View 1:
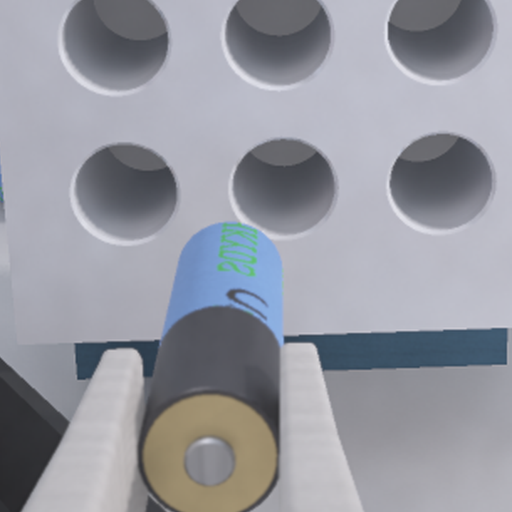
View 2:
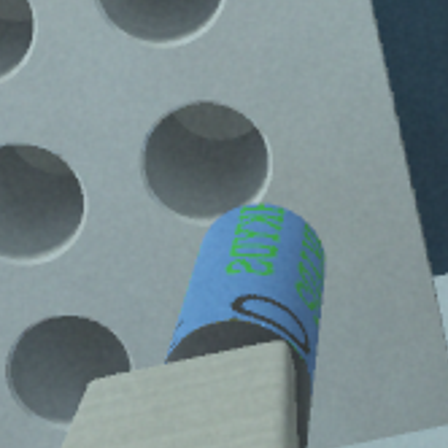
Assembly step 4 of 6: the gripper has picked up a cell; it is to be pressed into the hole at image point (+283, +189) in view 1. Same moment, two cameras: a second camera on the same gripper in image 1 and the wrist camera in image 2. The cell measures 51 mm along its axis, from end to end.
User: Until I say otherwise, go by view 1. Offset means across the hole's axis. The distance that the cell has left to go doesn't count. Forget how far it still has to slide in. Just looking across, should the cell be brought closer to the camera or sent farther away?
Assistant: closer

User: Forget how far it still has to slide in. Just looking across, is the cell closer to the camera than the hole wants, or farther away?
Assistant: farther away

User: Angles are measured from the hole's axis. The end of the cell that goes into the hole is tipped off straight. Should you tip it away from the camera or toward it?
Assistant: toward

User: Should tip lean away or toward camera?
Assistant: toward

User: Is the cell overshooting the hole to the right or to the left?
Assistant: left

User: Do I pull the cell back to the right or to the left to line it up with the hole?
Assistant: right
